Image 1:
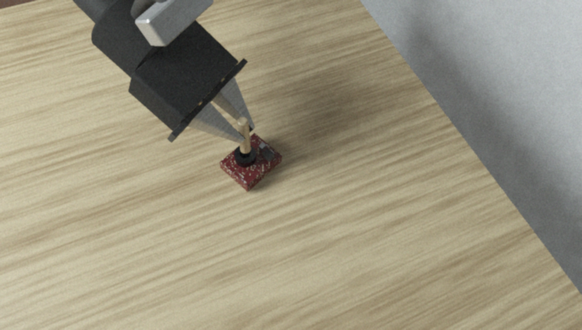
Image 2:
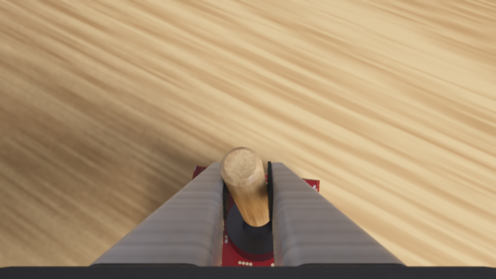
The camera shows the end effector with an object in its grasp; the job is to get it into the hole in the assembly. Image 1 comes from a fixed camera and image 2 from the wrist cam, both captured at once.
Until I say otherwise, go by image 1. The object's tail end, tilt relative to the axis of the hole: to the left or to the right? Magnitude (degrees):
Left, 1°

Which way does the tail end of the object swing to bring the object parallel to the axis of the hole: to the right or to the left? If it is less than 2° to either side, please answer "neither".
neither

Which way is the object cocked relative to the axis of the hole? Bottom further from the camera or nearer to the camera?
Nearer

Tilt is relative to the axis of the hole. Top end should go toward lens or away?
toward

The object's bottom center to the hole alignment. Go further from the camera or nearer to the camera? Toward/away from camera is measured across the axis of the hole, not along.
Further

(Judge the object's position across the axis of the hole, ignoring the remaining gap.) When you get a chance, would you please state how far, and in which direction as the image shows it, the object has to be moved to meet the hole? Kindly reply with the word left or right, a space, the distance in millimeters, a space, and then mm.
left 0.9 mm

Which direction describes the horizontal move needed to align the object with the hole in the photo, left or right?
Left

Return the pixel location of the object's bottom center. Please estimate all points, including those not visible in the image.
(245, 150)

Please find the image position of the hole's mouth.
(245, 153)

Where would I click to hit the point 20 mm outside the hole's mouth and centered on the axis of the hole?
(244, 143)

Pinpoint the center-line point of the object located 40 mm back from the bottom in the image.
(243, 124)

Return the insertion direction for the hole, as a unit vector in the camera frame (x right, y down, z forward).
[-0.05, 0.49, 0.87]

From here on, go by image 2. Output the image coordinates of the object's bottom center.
(257, 212)

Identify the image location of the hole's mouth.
(257, 222)

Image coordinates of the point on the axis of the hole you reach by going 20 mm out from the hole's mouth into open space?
(257, 202)

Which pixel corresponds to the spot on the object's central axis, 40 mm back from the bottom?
(243, 173)

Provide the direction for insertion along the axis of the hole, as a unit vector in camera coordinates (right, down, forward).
[0.03, 0.51, 0.86]

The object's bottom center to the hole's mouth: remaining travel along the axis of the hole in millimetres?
8.3 mm

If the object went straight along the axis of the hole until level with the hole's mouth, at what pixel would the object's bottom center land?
(257, 220)

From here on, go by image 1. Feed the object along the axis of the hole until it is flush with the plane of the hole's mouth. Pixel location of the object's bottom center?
(245, 154)

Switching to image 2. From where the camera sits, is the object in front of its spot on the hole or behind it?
behind

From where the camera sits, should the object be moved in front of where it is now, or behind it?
in front
